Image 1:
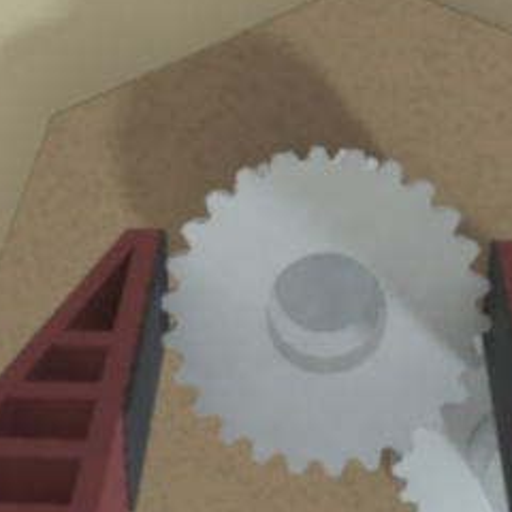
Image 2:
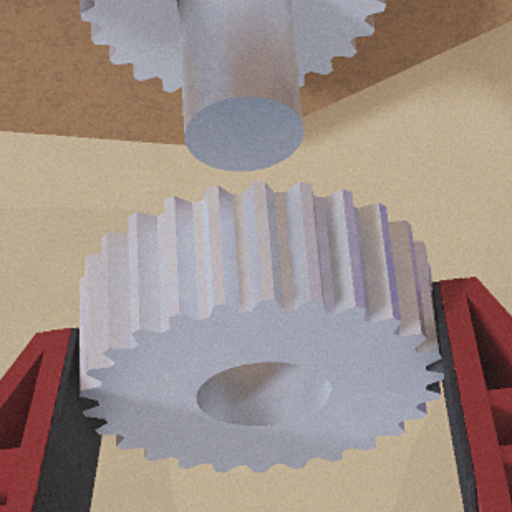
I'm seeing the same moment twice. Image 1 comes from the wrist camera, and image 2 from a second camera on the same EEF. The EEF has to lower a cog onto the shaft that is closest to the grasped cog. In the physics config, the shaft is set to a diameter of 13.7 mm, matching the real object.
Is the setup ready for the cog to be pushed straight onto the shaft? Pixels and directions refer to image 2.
Yes. It's lined up and straight, so push it straight on.
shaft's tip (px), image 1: [323, 284]
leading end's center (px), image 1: [325, 301]
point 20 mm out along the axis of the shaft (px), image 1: [325, 300]
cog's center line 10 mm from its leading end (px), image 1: [325, 310]
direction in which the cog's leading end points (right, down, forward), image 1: [-0.02, -0.09, 1.00]
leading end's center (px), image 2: [255, 284]
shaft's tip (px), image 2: [244, 135]
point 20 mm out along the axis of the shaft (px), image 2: [255, 281]
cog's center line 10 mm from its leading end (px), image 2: [261, 366]
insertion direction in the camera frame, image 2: [-0.07, -0.86, 0.50]
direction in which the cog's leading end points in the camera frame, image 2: [-0.07, -0.87, 0.49]
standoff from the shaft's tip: 20 mm
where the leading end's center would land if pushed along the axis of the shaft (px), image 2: [244, 135]
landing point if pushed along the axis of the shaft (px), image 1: [323, 284]
